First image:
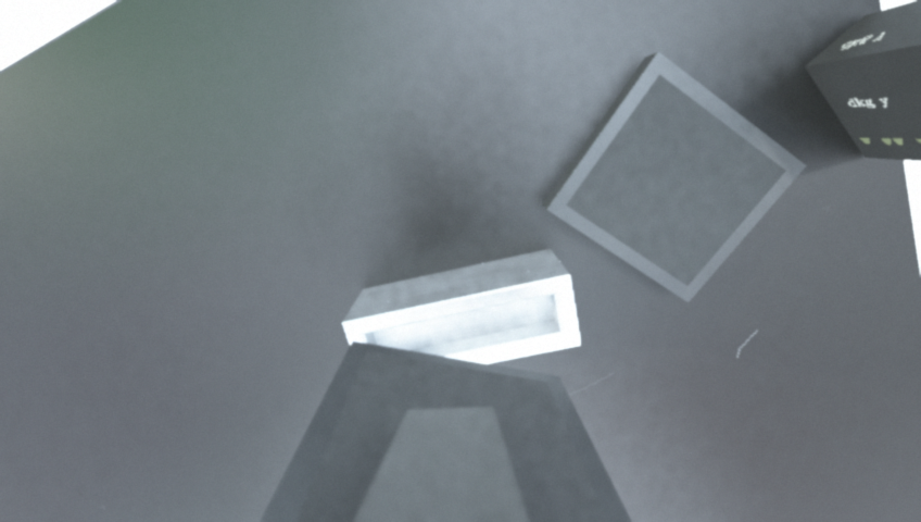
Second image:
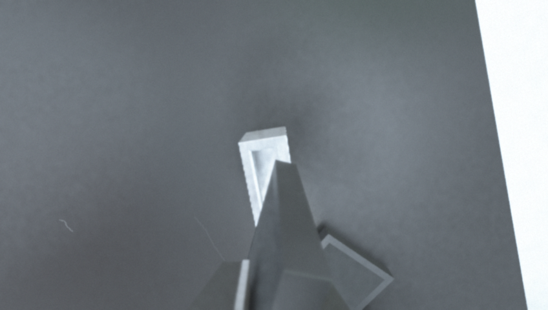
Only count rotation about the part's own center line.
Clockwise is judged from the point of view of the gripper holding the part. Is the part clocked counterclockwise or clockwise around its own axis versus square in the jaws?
Clockwise
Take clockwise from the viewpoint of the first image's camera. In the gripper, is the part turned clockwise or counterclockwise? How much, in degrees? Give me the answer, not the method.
Clockwise, 14°
